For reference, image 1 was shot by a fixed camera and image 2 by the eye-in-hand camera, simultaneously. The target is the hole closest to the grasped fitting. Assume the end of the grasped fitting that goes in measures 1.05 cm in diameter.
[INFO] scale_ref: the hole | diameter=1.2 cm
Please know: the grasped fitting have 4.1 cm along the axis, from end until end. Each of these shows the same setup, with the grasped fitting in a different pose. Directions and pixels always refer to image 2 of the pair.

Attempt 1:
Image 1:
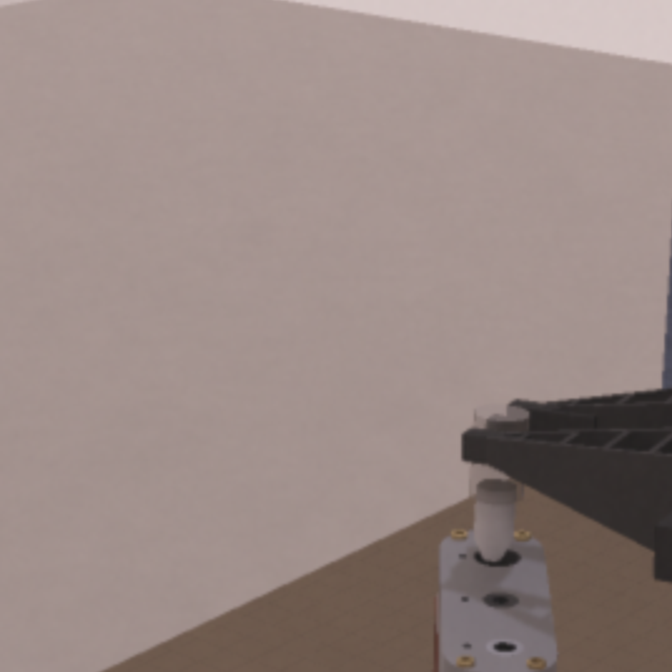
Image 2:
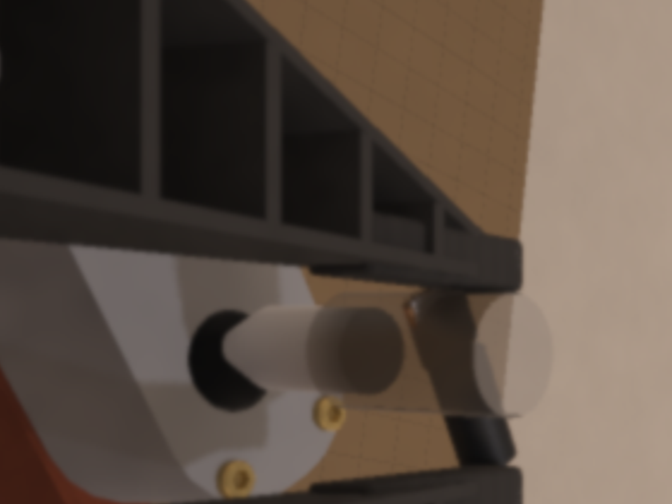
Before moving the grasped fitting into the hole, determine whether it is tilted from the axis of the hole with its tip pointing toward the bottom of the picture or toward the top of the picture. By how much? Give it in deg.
Up, 3 deg

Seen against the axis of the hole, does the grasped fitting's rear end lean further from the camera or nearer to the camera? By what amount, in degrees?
0 deg

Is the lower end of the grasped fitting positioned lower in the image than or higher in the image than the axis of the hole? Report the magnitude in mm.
Higher, 1.7 mm
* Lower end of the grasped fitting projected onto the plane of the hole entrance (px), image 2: [237, 346]
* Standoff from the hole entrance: 0.3 mm

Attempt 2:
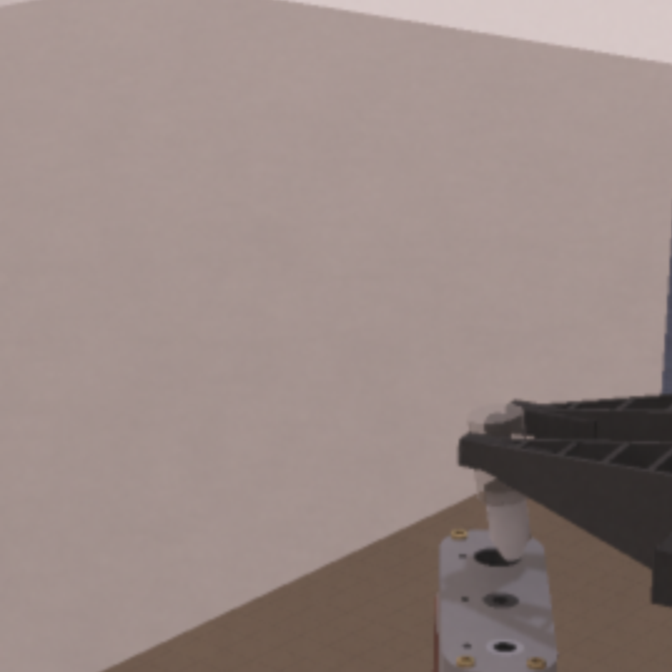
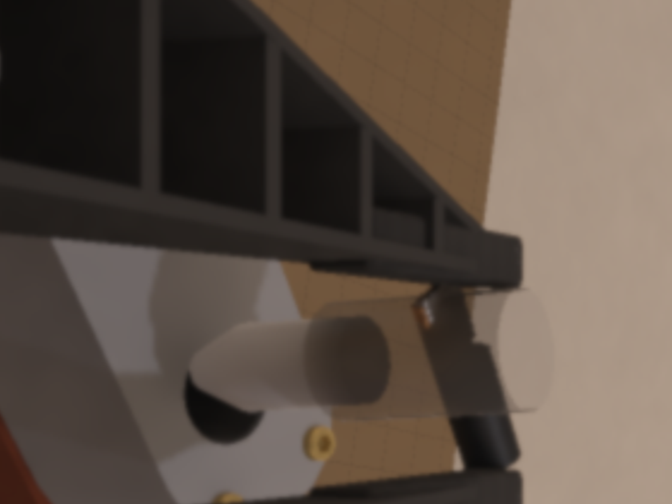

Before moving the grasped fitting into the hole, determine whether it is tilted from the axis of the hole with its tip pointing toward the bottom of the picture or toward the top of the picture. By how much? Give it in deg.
Down, 3 deg

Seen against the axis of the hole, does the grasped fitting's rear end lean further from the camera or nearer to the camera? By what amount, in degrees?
Further, 8 deg

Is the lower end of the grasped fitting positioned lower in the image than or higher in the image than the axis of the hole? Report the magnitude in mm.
Higher, 2.8 mm
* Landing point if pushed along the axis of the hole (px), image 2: [187, 370]
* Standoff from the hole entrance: 2.5 mm
